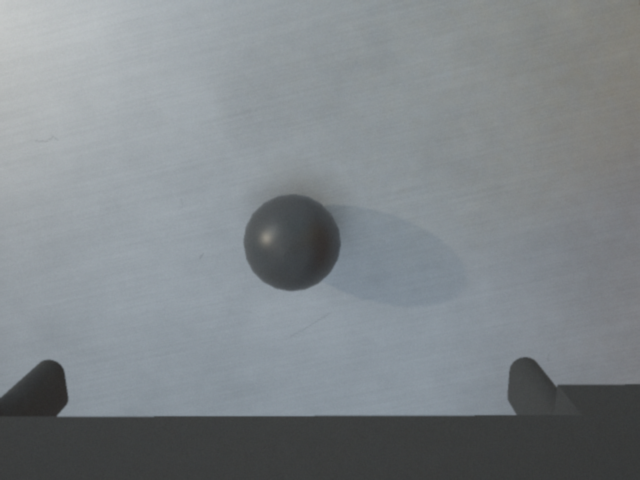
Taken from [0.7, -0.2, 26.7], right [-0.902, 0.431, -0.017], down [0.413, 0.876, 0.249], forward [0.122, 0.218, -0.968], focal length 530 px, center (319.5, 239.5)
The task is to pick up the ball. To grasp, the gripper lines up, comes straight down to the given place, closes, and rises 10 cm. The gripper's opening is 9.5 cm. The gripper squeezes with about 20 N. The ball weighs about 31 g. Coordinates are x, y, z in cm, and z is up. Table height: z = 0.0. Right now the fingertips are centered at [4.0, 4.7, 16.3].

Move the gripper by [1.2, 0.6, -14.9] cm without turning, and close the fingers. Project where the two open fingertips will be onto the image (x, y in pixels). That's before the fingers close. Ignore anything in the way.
[198, 247] and [390, 246]

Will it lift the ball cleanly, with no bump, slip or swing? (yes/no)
yes

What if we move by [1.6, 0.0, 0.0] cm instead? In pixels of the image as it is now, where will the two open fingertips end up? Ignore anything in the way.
[8, 409] and [435, 407]
